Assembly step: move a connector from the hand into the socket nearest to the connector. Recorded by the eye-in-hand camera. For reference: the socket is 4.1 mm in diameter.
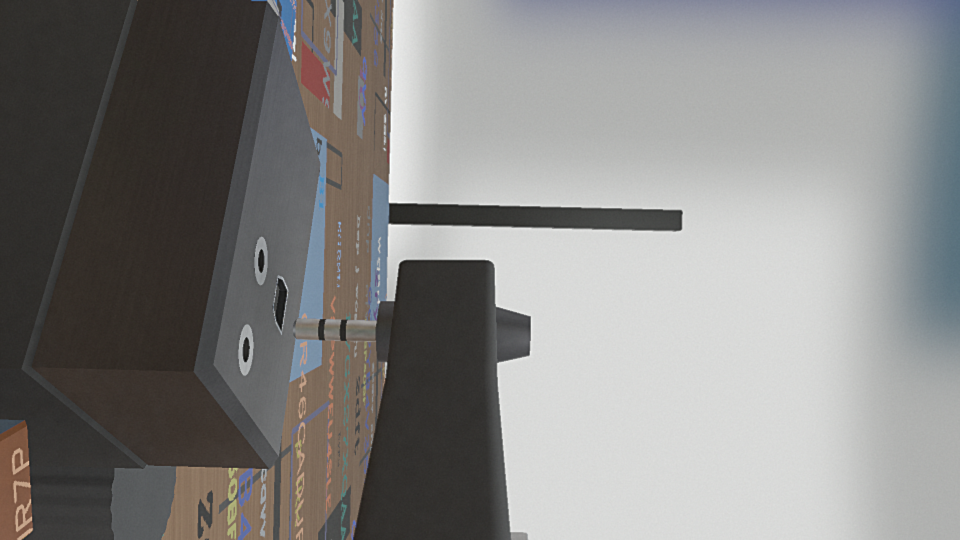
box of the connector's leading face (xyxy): [292, 321, 296, 336]
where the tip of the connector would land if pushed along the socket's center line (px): (253, 327)
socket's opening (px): (245, 349)

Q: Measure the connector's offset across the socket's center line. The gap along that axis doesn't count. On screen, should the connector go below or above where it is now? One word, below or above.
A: below

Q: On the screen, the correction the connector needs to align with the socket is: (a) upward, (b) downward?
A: (b) downward
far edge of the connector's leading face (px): (296, 328)

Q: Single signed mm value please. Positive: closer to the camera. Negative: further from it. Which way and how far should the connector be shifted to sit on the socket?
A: 3.6

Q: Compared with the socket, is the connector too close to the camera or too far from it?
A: Too far
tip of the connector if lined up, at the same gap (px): (288, 350)
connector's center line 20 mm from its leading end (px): (416, 332)
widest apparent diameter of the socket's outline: 26 px
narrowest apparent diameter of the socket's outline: 7 px
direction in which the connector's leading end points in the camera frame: [-1.00, -0.03, 0.01]
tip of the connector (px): (294, 328)
